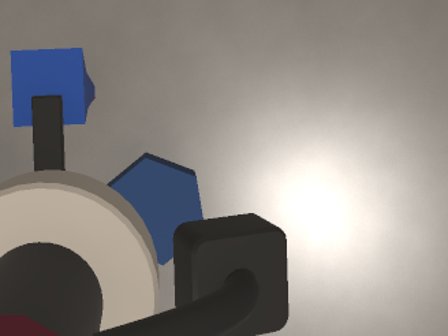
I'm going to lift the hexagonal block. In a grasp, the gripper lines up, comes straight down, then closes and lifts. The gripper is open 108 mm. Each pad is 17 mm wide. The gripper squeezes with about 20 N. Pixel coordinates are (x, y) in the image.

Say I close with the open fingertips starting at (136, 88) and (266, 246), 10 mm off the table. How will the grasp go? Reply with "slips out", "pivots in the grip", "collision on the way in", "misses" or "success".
slips out
